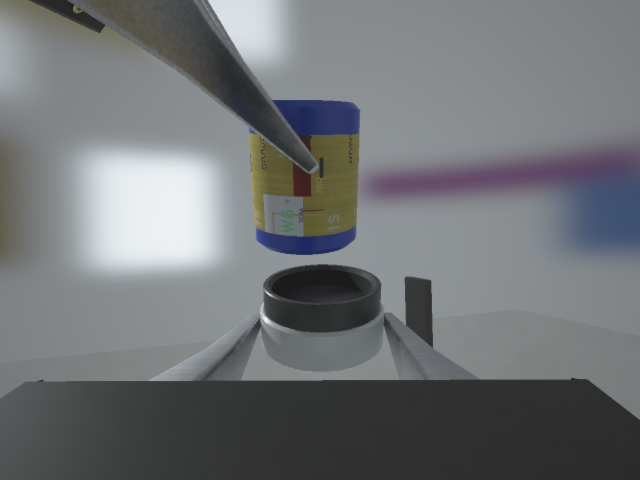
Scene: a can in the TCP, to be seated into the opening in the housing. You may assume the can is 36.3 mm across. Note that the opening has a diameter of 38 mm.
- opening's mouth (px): [322, 281]
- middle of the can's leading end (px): [306, 239]
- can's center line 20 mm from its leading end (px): [305, 184]
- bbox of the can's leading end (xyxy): [261, 227, 350, 255]
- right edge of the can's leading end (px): [350, 239]
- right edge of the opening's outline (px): [371, 280]
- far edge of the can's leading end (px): [307, 227]
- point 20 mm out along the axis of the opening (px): [322, 229]
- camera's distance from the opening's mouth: 13.5 cm
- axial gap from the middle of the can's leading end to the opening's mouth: 16.6 mm
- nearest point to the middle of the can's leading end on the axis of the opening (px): [322, 238]
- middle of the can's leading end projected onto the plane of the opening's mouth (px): [307, 282]
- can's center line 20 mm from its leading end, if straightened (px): [305, 184]
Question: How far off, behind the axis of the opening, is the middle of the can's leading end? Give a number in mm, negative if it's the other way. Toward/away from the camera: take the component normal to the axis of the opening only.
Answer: -0.8
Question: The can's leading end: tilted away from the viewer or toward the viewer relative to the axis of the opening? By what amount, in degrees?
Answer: 5° away
